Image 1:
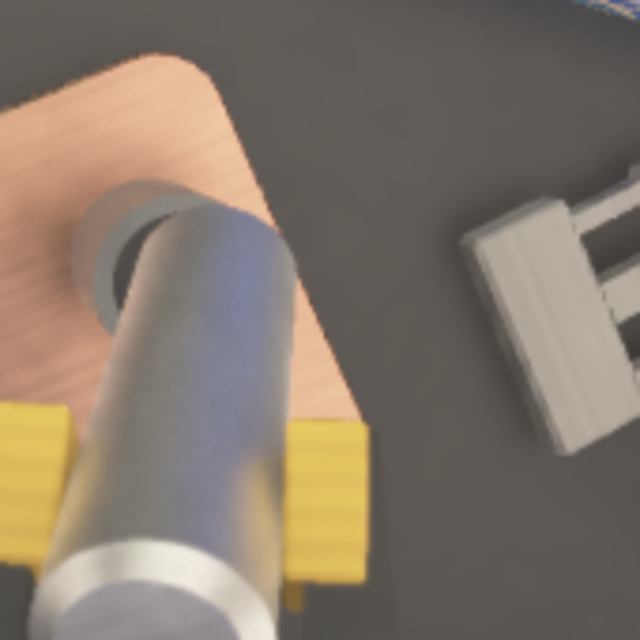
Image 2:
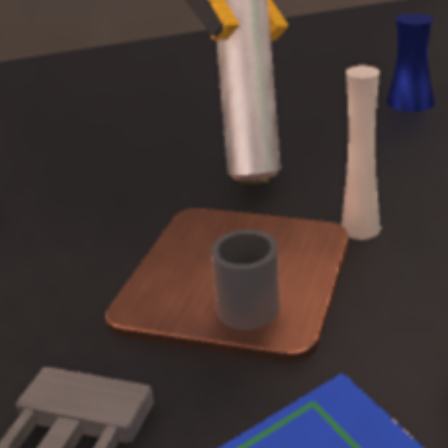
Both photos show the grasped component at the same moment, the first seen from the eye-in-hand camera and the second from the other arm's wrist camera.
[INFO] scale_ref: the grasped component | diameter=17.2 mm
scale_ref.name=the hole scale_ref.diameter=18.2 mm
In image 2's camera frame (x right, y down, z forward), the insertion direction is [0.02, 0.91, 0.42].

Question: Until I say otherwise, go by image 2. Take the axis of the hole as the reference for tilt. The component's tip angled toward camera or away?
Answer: toward
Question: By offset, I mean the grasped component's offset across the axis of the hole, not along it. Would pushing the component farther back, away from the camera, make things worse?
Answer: No
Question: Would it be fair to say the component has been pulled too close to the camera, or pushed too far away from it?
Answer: pulled
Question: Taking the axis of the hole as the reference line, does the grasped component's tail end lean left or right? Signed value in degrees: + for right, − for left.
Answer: -1
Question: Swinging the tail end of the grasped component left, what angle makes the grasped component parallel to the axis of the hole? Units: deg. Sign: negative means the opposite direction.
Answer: -1
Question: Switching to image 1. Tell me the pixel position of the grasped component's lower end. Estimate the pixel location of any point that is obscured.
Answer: [218, 271]
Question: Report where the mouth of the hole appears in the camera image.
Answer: [184, 283]
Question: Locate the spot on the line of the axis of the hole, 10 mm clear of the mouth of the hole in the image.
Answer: [199, 294]
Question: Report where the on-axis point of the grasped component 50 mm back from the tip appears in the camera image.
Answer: [176, 500]
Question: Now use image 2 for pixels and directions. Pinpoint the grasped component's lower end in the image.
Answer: [254, 176]
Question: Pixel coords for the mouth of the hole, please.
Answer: [244, 248]
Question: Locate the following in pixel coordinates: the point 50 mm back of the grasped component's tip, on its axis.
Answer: [242, 20]
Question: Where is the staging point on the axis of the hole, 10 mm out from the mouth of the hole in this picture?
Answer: [242, 223]
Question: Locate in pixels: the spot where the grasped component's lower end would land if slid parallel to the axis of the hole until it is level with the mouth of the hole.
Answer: [259, 251]
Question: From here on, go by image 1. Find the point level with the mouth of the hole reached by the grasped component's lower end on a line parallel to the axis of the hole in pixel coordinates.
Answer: [171, 241]
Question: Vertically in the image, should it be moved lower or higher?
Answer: Lower
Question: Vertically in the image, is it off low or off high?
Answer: High
